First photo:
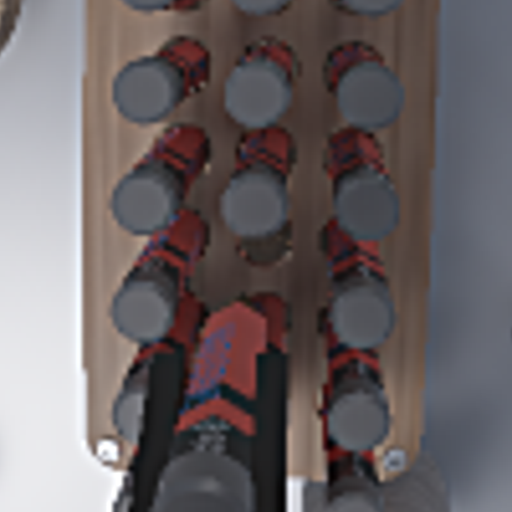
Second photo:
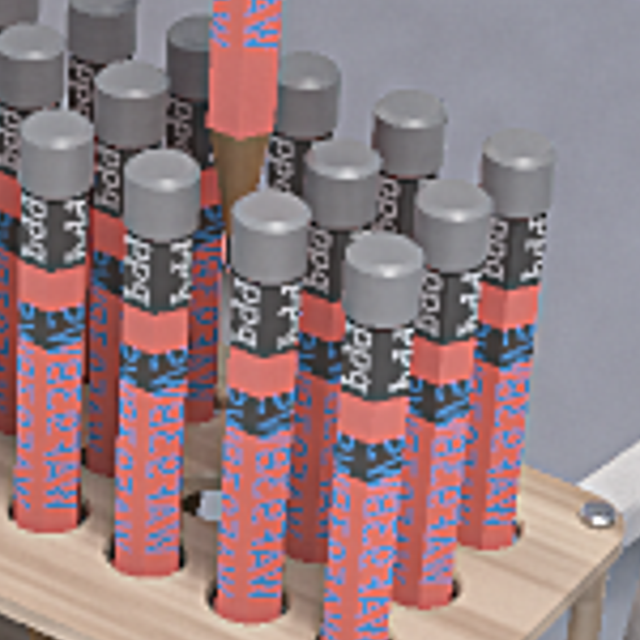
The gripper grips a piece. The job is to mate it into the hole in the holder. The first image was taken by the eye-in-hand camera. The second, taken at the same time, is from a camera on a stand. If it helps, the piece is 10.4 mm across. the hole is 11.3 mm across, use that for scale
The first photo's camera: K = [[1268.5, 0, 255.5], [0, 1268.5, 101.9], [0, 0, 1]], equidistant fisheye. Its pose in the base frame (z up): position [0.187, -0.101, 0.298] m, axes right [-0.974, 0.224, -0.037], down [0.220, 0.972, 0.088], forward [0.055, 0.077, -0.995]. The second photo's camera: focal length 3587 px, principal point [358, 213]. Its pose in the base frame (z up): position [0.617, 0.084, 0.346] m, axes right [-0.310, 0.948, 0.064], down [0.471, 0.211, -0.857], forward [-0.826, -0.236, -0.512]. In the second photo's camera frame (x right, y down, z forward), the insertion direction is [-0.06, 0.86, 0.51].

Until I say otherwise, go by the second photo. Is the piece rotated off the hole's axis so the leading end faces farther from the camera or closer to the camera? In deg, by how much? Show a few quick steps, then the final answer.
If it were straight, the piece would be seen about 58° from end-on
It's seen about 58° from end-on
Its back end leans 58 - 58 = 0°
=> 0°
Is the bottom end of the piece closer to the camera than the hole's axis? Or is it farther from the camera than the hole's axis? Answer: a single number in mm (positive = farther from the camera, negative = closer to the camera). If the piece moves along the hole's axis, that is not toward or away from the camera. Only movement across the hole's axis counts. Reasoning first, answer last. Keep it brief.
Leading end at [233, 268], hole at [216, 495]
Gap along the axis ≈ 41.4 mm
Pushed straight in, it lands at [220, 508]
Its miss has a component of 13.1 px closer to the camera
Scale that way ≈ 3.96 px/mm
Offset = 13.1 / 3.96 = 3.3 mm
=> -3.3
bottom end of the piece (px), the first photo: [244, 296]
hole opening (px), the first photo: [264, 238]
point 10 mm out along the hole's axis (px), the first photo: [263, 248]
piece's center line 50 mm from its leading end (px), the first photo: [227, 382]
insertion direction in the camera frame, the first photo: [0.04, -0.09, 1.00]
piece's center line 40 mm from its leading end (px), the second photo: [247, 17]
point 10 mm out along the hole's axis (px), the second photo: [218, 439]
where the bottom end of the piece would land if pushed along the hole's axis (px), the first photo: [253, 249]
